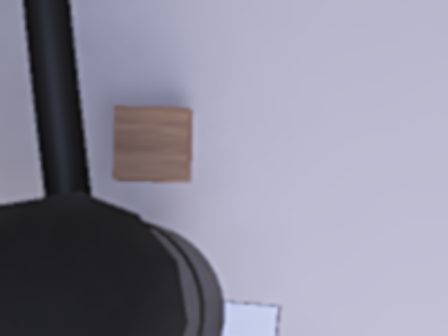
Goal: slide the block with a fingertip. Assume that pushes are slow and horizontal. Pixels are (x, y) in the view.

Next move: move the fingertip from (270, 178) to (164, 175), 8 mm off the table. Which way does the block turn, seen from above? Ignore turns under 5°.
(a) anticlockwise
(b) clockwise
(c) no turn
b

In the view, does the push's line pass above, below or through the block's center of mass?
Below it

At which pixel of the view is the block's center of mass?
(153, 144)

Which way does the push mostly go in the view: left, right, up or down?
left
